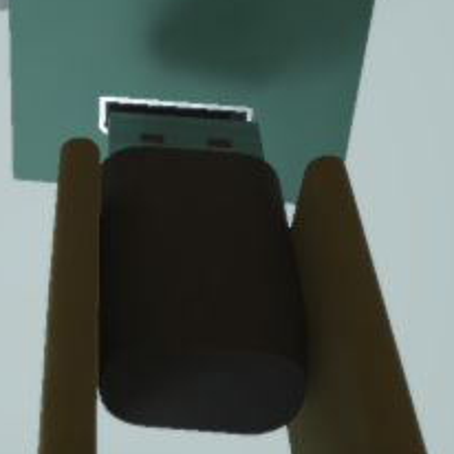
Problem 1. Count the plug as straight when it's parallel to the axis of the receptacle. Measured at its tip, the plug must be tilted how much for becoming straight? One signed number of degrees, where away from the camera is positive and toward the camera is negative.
+2.6°

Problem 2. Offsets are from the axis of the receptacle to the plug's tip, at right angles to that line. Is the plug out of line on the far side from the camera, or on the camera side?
On the camera side, 3.7 mm.

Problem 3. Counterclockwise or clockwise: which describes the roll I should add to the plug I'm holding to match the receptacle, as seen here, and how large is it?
Counterclockwise, 4.0°.

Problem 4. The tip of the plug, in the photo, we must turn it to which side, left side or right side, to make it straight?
right

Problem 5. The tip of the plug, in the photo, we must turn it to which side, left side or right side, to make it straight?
right

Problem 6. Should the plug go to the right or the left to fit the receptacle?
It should go to the left.

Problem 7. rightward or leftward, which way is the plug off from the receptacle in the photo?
rightward
